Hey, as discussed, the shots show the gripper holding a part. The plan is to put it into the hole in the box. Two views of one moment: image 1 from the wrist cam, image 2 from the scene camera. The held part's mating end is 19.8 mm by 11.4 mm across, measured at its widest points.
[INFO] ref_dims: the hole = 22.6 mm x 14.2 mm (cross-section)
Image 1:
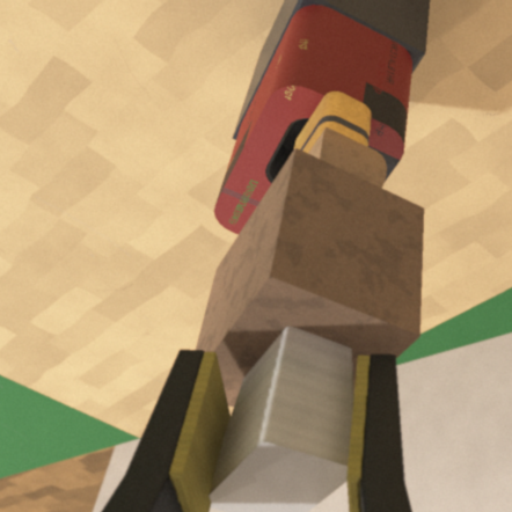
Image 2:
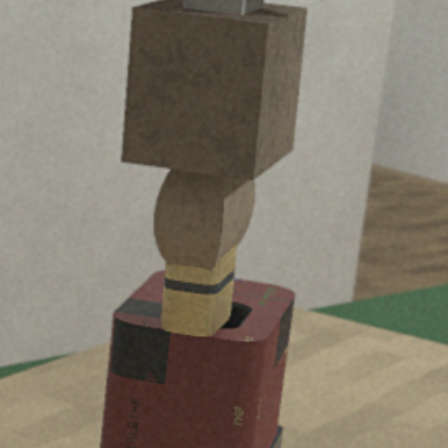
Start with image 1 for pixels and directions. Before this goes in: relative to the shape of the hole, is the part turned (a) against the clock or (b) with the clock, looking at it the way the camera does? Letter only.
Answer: b
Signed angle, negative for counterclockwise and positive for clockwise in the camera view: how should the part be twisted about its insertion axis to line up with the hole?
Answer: -3°
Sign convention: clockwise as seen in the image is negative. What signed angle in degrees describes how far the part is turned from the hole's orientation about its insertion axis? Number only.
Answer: -3
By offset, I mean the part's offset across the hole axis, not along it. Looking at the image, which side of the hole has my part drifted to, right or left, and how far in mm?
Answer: Right, 4 mm
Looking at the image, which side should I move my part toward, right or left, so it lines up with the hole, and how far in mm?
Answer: Left, 4 mm
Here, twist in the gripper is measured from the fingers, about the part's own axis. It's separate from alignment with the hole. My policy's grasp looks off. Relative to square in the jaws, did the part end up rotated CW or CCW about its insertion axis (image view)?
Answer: CW
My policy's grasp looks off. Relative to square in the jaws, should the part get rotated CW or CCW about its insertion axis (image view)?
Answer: CCW
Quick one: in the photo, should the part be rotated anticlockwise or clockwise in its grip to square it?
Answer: It should be rotated anticlockwise in its grip.
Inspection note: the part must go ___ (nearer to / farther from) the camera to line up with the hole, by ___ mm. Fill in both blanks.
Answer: Farther from, 12 mm
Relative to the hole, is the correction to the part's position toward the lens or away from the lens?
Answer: Away from the lens
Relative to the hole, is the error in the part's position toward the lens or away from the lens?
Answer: Toward the lens
